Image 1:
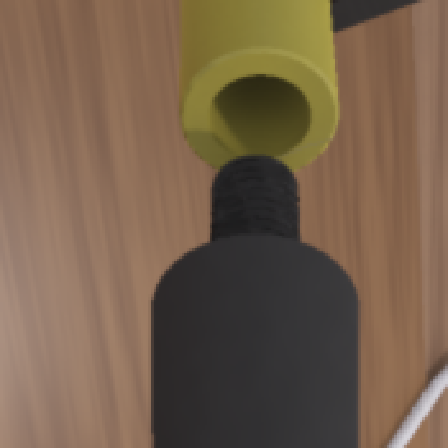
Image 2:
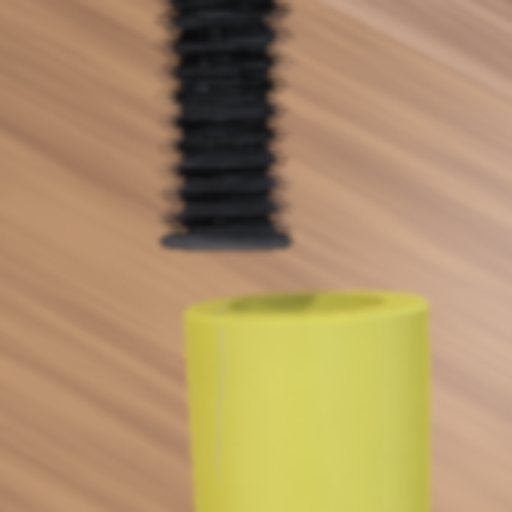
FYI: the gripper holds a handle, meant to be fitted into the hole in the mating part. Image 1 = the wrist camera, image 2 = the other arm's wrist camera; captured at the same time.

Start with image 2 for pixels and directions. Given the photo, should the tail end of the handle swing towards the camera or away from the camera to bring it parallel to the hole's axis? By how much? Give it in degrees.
0°
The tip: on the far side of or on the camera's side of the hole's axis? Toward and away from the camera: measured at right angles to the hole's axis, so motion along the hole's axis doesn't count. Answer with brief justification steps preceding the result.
Image 2: tip at [226, 247], hole at [306, 303]
Image 1: tip at [255, 188], hole at [259, 118]
Let g be the gap along the axis, d the offset away from image 2's camera, and s the offset to the right in image 2
s ≈ -5.5 mm
In image 2 it looks 4.1 mm out along the axis: 0.99 g + 0.11 d = 4.1
In image 1 it looks -0.8 mm across the axis (right is positive): -0.91 d - 0.42 s = -0.8
Solving: g = 3.8 mm, d = 3.4 mm
Final answer: Far side
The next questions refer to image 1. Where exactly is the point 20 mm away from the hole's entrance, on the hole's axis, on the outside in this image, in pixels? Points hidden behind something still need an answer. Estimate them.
[264, 247]
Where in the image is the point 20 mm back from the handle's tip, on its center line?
[255, 315]
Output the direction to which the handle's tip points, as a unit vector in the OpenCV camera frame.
[0.00, -0.81, 0.58]
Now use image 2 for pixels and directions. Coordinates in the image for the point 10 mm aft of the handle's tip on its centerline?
[224, 97]
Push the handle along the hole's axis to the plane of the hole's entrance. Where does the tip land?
[228, 301]
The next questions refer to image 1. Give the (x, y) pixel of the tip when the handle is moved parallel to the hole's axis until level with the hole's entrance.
[254, 165]
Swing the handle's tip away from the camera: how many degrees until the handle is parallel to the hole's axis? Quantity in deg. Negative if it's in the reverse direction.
-2
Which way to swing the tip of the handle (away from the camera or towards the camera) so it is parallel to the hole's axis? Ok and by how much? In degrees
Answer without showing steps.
2° towards
